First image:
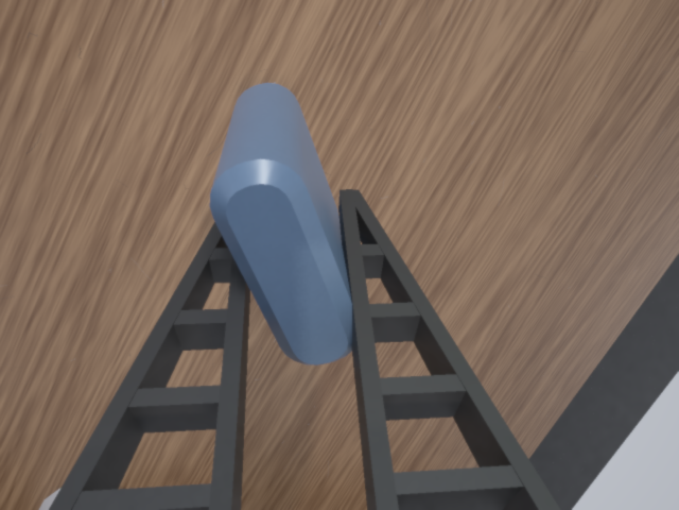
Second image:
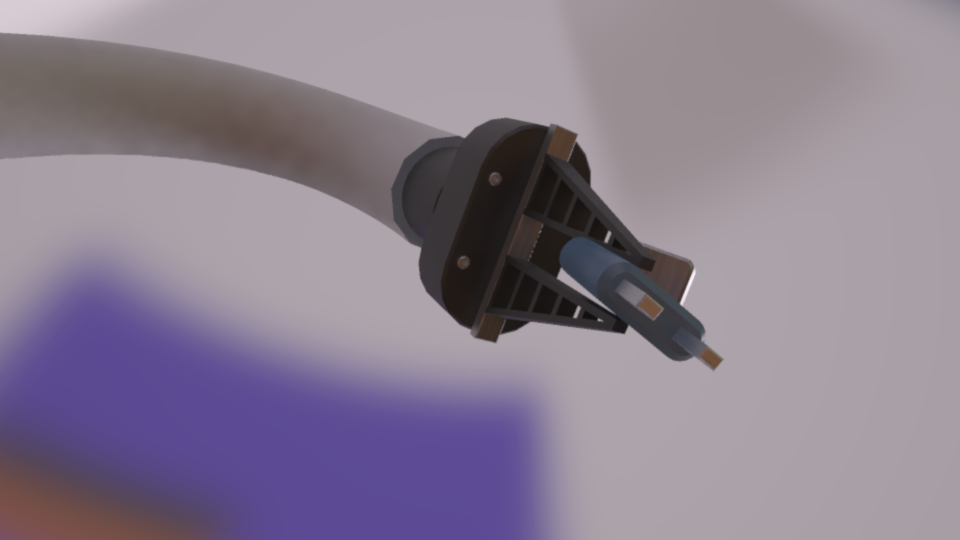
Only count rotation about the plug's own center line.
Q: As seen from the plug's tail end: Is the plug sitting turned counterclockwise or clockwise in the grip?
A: Counterclockwise
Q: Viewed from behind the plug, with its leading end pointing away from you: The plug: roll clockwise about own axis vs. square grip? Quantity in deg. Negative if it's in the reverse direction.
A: -18.9
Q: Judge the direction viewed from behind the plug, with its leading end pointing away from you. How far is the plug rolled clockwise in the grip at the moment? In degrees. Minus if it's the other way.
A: -18.9
